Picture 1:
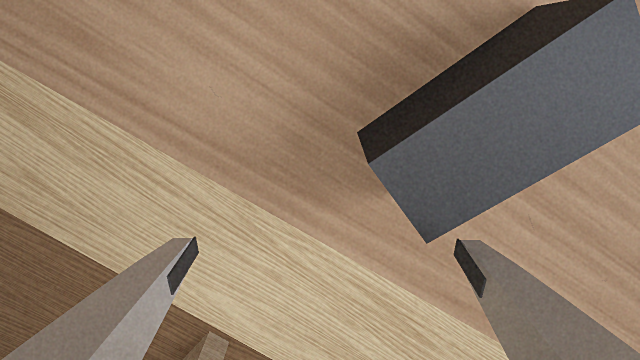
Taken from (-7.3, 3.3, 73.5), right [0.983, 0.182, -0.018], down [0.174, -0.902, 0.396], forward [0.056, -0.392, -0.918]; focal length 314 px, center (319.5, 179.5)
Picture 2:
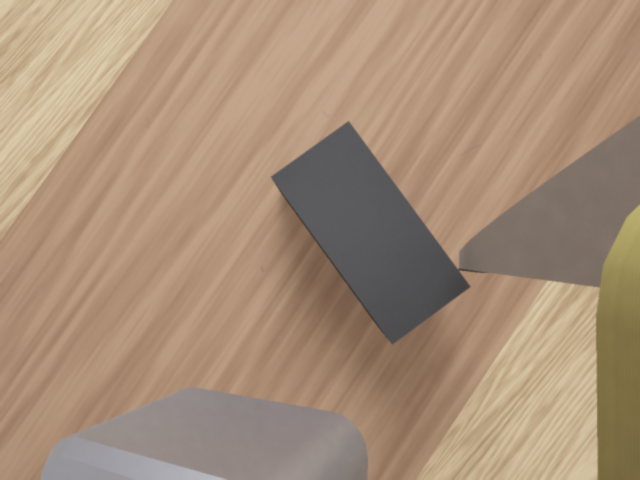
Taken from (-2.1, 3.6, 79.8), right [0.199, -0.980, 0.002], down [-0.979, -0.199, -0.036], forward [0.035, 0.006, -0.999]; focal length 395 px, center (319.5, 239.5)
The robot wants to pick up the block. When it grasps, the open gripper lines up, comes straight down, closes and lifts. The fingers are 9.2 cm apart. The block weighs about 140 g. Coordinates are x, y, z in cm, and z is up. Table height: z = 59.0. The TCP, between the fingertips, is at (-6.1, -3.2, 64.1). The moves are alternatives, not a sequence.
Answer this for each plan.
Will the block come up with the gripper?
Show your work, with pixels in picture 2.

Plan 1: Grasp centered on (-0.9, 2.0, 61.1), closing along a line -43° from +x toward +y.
Open fingertips: (277, 293) and (434, 180)
Their height above the table: 2.1 cm
Way in: clear.
The fingers overlap it by 2.2 cm from their tips.
Width at the pads: 4.0 cm
Once gripped, the pads press on it head-on.
Weight: about 140 g
Center of mass: (364, 234), 0.2 cm horizontally from the middle of where it's gripped
The pads can hold that.
Answer: Yes.

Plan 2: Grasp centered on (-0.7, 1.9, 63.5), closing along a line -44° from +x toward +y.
Open fingertips: (273, 292) and (455, 165)
Their height above the table: 4.5 cm
Way in: clear.
Between the pads: nothing. They close 0.3 cm short of it.
Answer: No.

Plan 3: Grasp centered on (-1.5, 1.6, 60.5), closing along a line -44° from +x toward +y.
Open fingertips: (284, 304) and (438, 196)
Their height above the table: 1.5 cm
Way in: clear.
The fingers overlap it by 2.8 cm from their tips.
Width at the pads: 4.0 cm
Once gripped, the pads press on it head-on.
Weight: about 140 g
Center of mass: (364, 234), 0.6 cm horizontally from the middle of where it's gripped
The pads can hold that.
Answer: Yes.

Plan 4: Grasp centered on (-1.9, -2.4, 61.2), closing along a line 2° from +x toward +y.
Open fingertips: (430, 373) and (458, 180)
Their height above the table: 2.2 cm
Way in: clear.
The fingers overlap it by 2.1 cm from their tips.
They meet a corner or a slope.
That's too steep for friction to hold.
Answer: No.

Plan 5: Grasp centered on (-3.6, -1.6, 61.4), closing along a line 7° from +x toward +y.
Open fingertips: (415, 407) and (429, 209)
Their height above the table: 2.4 cm
Way in: clear.
The fingers overlap it by 1.9 cm from their tips.
They meet a corner or a slope.
That's too steep for friction to hold.
Answer: No.
